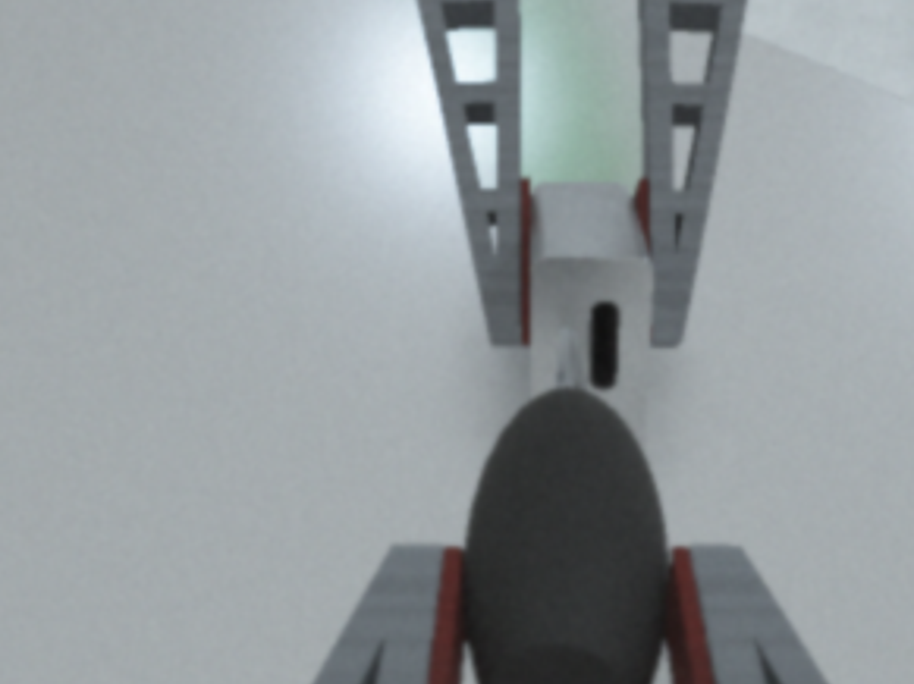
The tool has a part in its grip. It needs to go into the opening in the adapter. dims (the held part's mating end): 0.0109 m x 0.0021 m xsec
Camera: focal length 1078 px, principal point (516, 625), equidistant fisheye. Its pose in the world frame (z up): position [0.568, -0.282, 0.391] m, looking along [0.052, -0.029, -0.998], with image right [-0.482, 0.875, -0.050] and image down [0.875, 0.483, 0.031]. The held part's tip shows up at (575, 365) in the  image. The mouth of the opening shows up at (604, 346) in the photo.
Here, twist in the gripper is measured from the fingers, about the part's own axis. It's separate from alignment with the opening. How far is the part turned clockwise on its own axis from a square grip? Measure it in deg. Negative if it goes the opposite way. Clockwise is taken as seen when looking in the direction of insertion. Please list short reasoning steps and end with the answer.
Across its tip, its midline runs from (566, 367) to (583, 364)
Square in the fingers, that would run from (566, 365) to (583, 365)
So it's rolled about 13° counterclockwise
=> -13

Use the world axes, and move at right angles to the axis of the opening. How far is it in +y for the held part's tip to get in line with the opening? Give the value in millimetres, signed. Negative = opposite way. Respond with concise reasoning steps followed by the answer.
Move right ≈ 3.9 mm, along [-0.56, 0.83, 0.04]
Move away from the camera ≈ 0.4 mm, along [0.65, 0.47, -0.60]
y: 3.9 × 0.83 + 0.4 × 0.47 = 3.4 mm
=> 3.4

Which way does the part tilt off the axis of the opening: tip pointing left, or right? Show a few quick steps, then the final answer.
Tip at (575, 365)
50 mm back along its center line: (565, 613)
If it were straight, that would be at (591, 612)
The difference has a component of 25.7 px left
At about 11.78 px/mm, that's 25.7 / 11.78 = 2.2 mm
Its rear end leans asin(2.2 / 50) = 3° that way, so its tip points right
=> right

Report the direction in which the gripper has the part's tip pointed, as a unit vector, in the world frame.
[-0.53, -0.27, -0.80]

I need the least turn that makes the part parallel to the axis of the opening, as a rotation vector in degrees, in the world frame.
[-2, -1, 1]

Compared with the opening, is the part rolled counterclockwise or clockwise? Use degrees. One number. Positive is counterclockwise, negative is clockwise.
13
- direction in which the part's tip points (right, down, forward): [0.06, -0.62, 0.78]
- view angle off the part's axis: 25°
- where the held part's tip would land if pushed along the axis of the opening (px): (573, 346)
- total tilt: 3°
